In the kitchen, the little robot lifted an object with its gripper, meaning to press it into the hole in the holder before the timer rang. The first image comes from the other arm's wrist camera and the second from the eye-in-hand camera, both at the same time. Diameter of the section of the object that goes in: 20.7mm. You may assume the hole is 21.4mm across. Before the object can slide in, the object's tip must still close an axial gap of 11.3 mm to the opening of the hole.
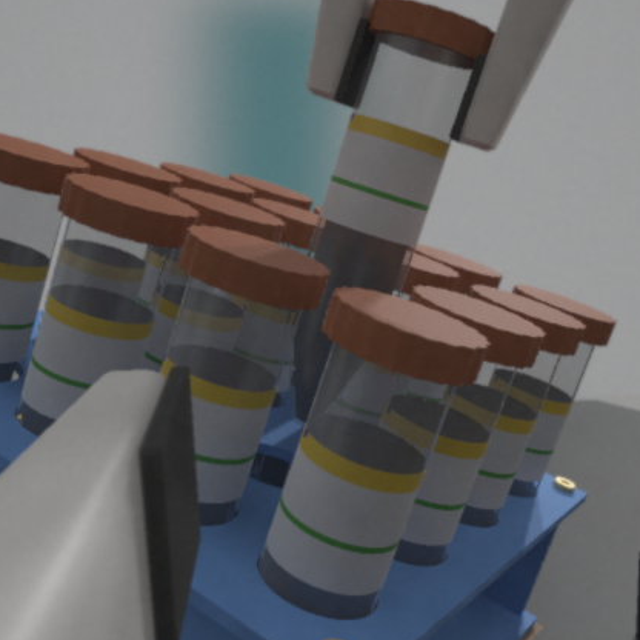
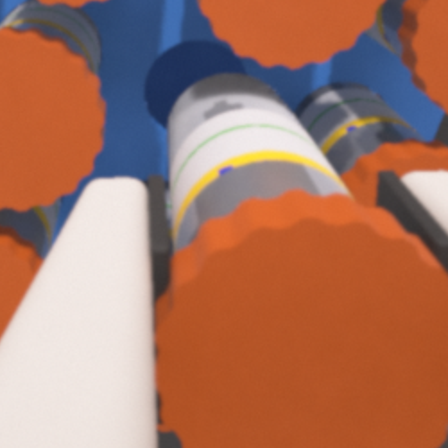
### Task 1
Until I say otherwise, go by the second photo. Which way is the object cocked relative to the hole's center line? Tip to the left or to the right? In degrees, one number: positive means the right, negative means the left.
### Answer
0

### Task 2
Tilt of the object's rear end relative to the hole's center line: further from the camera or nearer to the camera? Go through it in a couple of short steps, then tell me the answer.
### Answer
Tip at (220, 107)
50 mm back along its center line: (254, 204)
If it were straight, that would be at (260, 221)
The difference has a component of 17.9 px nearer to the camera
At about 7.29 px/mm, that's 17.9 / 7.29 = 2.5 mm
Its rear end leans asin(2.5 / 50) = 3° that way, so its tip points further from the camera
=> nearer

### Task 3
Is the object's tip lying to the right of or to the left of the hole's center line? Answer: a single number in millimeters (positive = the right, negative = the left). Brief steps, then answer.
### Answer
Tip at (220, 107), hole at (196, 91)
Gap along the axis ≈ 11.3 mm
Pushed straight in, it lands at (214, 91)
Its miss has a component of 16.7 px to the right
Scale that way ≈ 5.0 px/mm
Offset = 16.7 / 5.0 = 3.3 mm
=> 3.3
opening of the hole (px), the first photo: (273, 465)
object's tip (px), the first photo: (304, 423)
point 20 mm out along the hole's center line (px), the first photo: (302, 379)
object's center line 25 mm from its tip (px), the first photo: (341, 311)
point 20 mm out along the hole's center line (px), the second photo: (205, 122)
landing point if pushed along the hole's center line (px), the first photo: (288, 471)
